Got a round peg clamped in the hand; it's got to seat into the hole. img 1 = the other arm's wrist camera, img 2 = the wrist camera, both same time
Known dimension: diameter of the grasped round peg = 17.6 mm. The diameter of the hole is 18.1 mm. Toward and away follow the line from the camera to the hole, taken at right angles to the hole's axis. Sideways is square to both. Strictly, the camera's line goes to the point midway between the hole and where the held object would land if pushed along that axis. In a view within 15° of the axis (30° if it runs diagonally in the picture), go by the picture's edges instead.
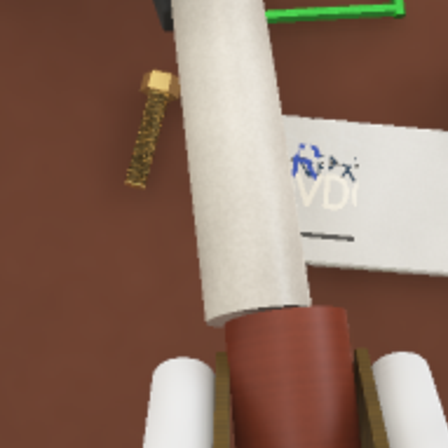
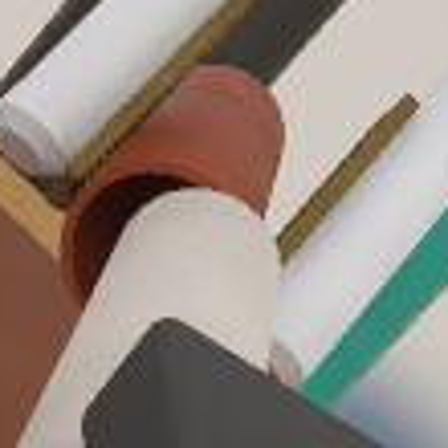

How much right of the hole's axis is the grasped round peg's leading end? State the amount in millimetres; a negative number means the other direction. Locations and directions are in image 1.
-4
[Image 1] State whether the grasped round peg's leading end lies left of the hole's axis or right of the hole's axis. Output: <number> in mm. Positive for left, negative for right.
4
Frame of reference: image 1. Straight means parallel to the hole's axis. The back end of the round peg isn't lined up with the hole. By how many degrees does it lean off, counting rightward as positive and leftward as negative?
-2°
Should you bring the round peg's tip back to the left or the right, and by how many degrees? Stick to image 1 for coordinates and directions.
The left, 2°
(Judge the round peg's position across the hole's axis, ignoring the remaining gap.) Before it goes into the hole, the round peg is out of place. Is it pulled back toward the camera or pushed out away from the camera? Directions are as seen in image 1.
Pulled back
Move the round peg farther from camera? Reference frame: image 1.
Yes
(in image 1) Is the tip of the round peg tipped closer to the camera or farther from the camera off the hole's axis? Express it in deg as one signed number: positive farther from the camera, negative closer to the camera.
0
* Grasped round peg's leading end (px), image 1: [259, 317]
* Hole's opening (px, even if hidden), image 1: [285, 318]
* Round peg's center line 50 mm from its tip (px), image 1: [223, 50]
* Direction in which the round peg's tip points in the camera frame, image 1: [0.11, 0.91, -0.40]
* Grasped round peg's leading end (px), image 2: [197, 269]
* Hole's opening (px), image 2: [153, 255]
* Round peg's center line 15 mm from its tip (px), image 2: [182, 315]
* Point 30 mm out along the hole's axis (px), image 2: [107, 346]
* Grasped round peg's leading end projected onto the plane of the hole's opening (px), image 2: [197, 268]
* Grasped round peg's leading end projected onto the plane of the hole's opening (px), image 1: [259, 319]
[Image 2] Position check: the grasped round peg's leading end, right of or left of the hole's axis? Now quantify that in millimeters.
Right, 5 mm
